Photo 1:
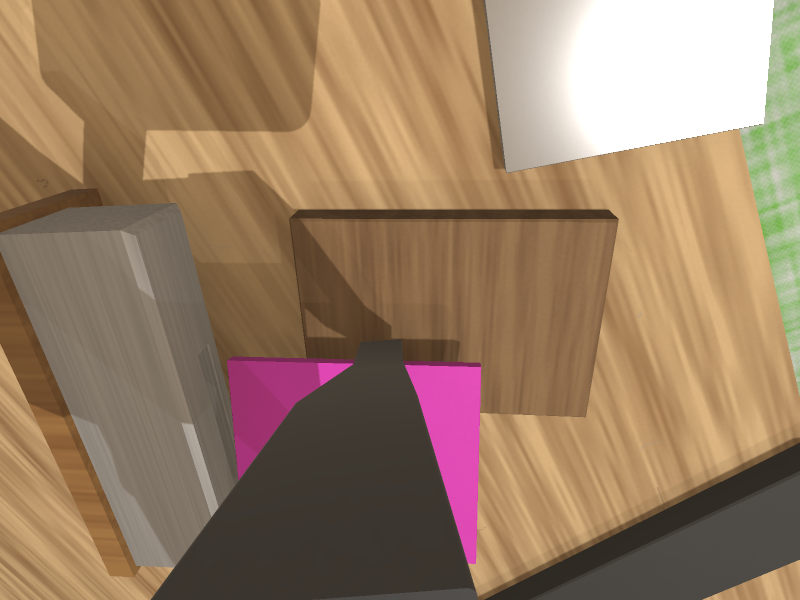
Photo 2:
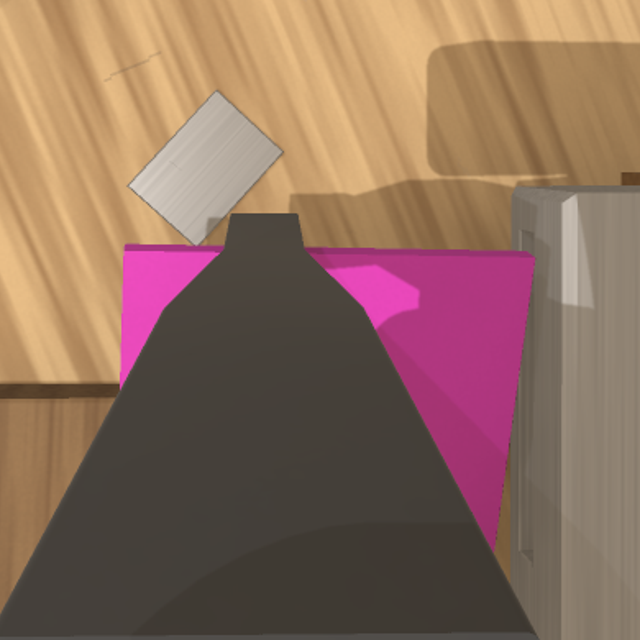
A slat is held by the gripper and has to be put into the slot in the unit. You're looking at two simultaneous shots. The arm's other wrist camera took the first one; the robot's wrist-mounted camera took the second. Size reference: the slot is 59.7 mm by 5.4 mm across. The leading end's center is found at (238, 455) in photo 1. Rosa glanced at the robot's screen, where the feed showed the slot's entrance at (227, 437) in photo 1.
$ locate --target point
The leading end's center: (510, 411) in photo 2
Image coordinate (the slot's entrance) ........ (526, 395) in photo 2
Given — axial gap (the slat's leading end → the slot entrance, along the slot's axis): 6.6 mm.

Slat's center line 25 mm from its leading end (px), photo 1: (325, 459)
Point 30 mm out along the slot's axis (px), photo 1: (326, 439)
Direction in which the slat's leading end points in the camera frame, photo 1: [-0.99, -0.01, 0.11]
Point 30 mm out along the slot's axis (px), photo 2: (367, 402)
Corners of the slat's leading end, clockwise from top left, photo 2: (527, 250), (536, 257), (493, 562), (486, 550)
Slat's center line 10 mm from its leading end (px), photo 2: (454, 412)
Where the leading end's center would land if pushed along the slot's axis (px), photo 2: (545, 409)
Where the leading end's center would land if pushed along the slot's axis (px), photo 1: (216, 455)

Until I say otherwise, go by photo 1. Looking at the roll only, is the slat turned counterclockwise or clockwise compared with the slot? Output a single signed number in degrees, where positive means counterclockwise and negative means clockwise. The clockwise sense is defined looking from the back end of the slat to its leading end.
-12

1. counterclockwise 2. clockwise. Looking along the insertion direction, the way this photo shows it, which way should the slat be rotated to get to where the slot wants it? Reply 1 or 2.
1

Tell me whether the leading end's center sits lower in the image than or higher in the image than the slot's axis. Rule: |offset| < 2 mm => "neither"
Lower

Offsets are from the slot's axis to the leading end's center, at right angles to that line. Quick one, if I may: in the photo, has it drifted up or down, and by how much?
Down, 5 mm

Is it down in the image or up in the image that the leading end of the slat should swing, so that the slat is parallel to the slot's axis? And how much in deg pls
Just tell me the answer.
1° down

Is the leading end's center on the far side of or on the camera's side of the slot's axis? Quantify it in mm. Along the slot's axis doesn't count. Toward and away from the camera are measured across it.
6 mm to the camera's side

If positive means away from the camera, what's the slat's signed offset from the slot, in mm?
-6 mm

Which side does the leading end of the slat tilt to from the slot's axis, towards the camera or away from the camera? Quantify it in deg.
1° towards

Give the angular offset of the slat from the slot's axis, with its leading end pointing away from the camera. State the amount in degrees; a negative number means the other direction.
-1
